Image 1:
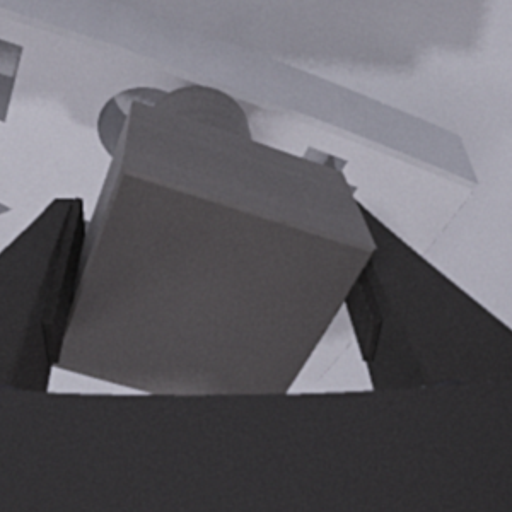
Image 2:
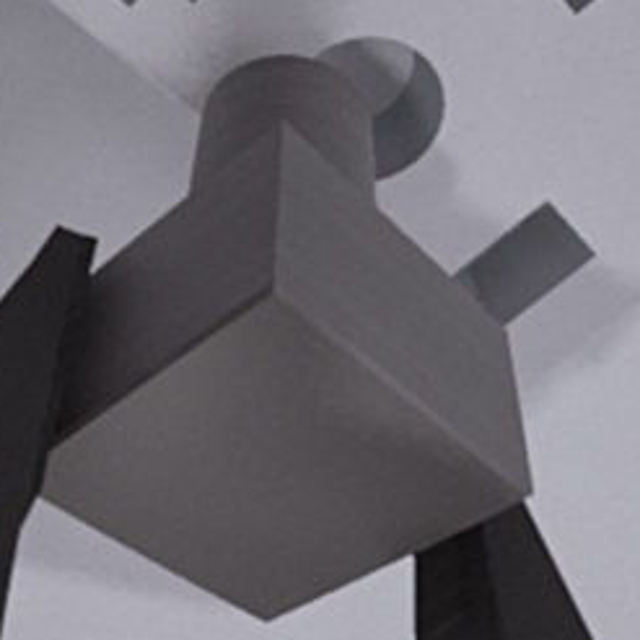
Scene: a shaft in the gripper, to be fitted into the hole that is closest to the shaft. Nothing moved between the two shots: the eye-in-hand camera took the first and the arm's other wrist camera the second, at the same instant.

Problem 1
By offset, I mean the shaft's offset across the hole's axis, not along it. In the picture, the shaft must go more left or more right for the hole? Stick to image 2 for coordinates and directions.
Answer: More right
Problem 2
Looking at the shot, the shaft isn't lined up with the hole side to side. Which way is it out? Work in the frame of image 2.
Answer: Left
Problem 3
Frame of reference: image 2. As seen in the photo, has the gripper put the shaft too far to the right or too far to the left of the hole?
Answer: It has put it too far to the left.
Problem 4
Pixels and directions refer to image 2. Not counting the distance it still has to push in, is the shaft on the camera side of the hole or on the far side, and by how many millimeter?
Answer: On the camera side, 5 mm.
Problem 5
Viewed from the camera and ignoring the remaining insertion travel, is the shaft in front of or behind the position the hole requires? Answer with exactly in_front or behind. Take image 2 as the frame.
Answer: in_front
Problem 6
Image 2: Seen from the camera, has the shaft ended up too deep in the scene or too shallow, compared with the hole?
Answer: Too shallow
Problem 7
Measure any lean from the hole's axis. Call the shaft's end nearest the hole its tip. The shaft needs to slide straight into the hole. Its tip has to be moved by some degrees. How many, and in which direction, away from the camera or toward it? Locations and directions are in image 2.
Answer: 3 degrees, away from the camera.
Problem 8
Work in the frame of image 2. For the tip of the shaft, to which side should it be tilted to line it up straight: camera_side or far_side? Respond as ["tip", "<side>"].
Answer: ["tip", "far_side"]
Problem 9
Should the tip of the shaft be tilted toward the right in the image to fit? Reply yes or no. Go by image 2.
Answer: no
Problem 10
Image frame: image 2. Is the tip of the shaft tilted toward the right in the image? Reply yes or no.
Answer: yes
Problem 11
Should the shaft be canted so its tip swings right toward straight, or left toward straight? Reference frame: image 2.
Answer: Left
